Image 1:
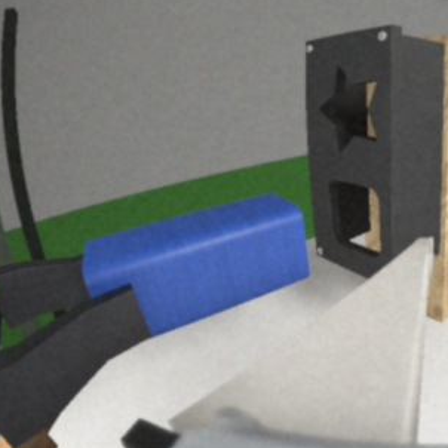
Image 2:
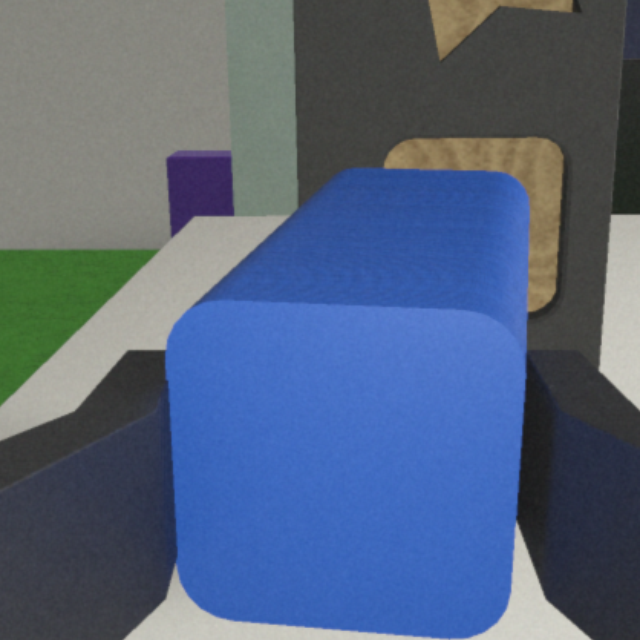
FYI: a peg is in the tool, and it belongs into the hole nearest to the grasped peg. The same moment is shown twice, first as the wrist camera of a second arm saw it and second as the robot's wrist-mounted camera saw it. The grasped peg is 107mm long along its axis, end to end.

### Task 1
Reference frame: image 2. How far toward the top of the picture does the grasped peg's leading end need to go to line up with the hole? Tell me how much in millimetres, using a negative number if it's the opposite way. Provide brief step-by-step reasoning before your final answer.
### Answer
Tip at (421, 274), hole at (473, 232)
Gap along the axis ≈ 38.0 mm
Pushed straight in, it lands at (420, 237)
Its miss has a component of 6.1 px toward the bottom of the picture
Scale that way ≈ 4.34 px/mm
Offset = 6.1 / 4.34 = 1.4 mm
Answer: +1.4
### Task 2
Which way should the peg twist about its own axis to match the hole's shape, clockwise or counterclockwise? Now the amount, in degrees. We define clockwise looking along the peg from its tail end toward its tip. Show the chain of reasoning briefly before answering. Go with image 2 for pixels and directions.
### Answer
Across its tip, its midline runs from (320, 270) to (525, 277)
Matched to the hole, that would run from (320, 271) to (525, 276)
So it's rolled about 1° clockwise
Answer: 1 degree counterclockwise
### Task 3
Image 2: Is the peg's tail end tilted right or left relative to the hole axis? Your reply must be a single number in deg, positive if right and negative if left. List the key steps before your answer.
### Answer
Tip at (421, 274)
50 mm back along its center line: (394, 342)
If it were straight, that would be at (424, 342)
The difference has a component of 30.7 px left
At about 6.2 px/mm, that's 30.7 / 6.2 = 5.0 mm
Its tail end leans asin(5.0 / 50) = 6° that way, so its tip points right
Answer: -6
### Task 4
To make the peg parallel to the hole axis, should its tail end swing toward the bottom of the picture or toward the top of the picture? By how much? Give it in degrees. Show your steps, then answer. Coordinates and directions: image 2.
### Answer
Tip at (421, 274)
50 mm back along its center line: (394, 342)
If it were straight, that would be at (424, 342)
The difference has a component of 1.4 px toward the bottom of the picture
At about 5.99 px/mm, that's 1.4 / 5.99 = 0.2 mm
Its tail end leans asin(0.2 / 50) = 0° that way
Answer: 0 degrees
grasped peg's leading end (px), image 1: (287, 234)
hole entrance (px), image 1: (352, 218)
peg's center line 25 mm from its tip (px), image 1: (246, 247)
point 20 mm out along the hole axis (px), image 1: (326, 228)
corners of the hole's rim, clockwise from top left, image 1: (327, 178), (377, 190), (379, 260), (332, 241)
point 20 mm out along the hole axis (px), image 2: (478, 249)
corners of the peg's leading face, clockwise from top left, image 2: (320, 166), (532, 171), (518, 376), (321, 367)
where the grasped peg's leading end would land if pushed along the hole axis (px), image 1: (338, 215)
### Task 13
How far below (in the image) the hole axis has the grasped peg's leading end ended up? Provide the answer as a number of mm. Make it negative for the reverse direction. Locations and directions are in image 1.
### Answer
-4.3
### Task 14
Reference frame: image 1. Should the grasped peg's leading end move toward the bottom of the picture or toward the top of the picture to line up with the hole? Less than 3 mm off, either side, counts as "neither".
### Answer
down
